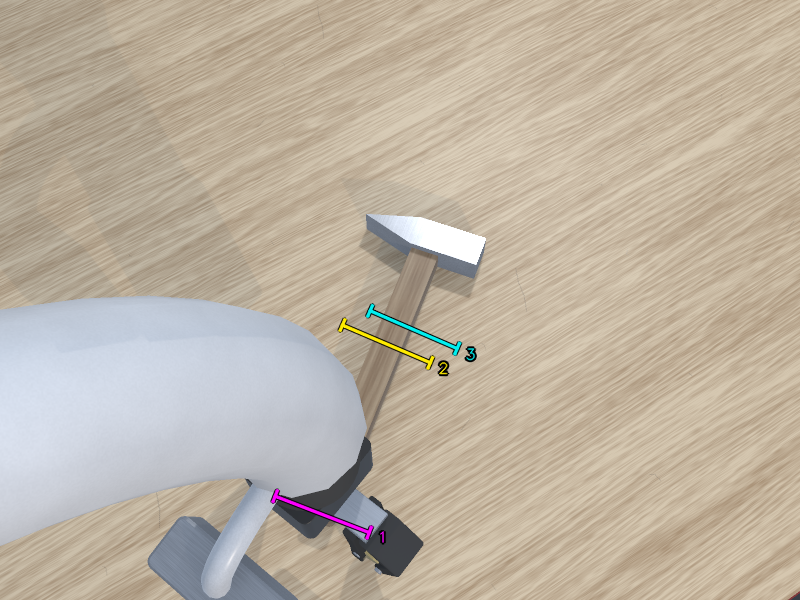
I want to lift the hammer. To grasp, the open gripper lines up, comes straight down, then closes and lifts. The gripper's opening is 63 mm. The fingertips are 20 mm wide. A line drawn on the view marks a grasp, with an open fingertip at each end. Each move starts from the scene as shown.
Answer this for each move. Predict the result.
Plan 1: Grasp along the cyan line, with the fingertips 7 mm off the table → It's held firmly, and lifts cleanly.
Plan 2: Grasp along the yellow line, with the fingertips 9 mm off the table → It's held firmly, and lifts cleanly.
